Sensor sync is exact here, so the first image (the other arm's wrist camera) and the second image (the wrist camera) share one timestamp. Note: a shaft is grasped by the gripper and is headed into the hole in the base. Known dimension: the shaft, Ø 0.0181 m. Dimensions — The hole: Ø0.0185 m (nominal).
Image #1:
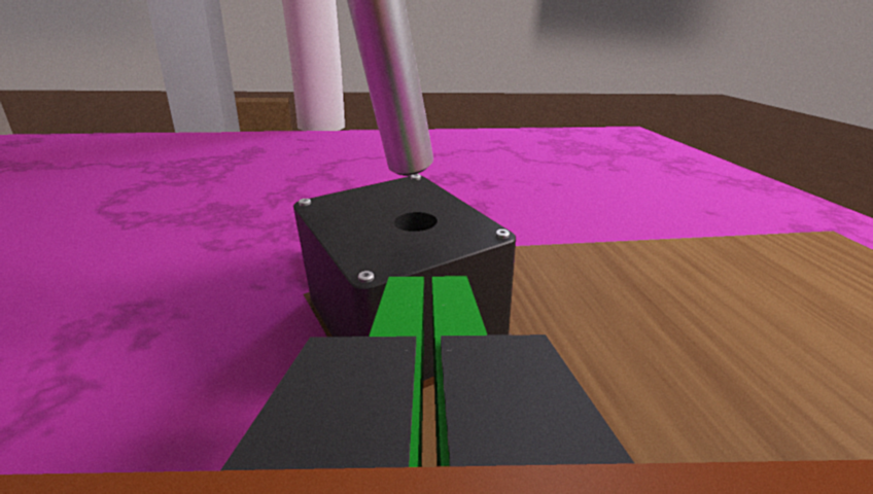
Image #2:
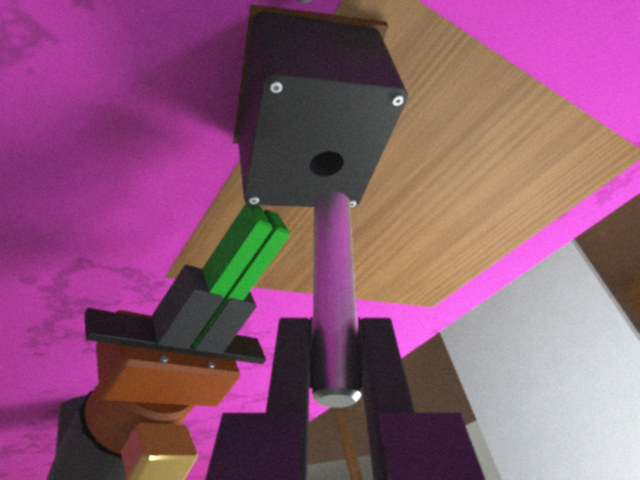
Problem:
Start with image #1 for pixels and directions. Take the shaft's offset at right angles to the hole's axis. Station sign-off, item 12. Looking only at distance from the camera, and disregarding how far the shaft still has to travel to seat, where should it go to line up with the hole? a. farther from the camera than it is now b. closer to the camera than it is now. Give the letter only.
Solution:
a
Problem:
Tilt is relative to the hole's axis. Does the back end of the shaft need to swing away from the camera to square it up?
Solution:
Yes
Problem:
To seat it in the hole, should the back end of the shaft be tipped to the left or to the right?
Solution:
right
